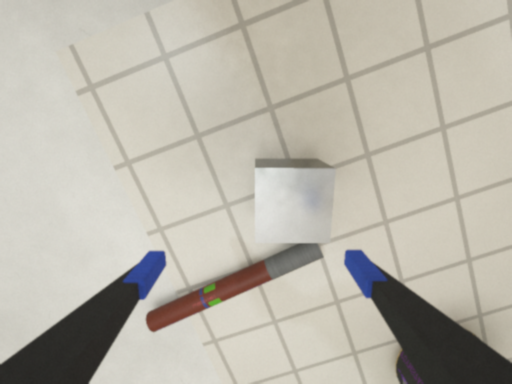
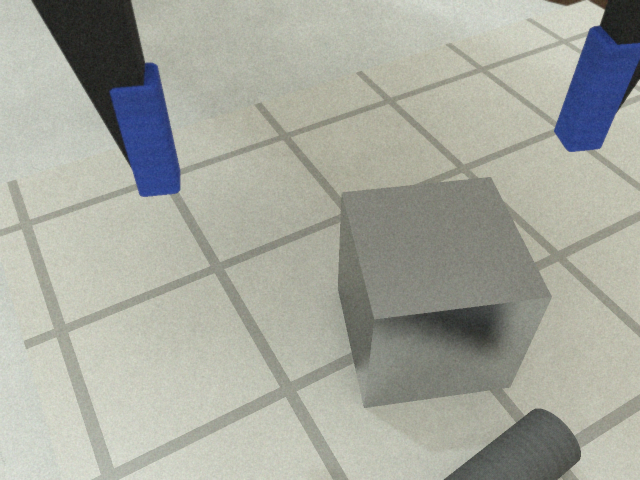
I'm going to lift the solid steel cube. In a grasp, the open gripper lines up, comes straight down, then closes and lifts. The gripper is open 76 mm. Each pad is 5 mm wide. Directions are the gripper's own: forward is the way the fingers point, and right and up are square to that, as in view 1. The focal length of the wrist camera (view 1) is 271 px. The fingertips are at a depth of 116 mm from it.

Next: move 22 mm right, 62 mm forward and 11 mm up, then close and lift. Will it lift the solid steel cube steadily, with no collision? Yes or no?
Yes

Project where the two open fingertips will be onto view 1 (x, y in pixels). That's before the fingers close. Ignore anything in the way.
[229, 196] and [348, 196]

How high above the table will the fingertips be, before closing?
20 mm

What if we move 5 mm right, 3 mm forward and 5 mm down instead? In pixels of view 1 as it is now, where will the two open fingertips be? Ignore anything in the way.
[180, 264] and [351, 263]

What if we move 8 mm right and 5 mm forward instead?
[187, 252] and [357, 251]

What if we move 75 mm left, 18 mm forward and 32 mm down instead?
[39, 298] and [185, 297]

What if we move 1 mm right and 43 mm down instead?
[176, 342] and [339, 341]

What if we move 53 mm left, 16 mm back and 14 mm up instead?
[0, 244] and [212, 243]

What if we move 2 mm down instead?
[167, 262] and [344, 261]

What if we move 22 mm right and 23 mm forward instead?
[223, 236] and [372, 235]
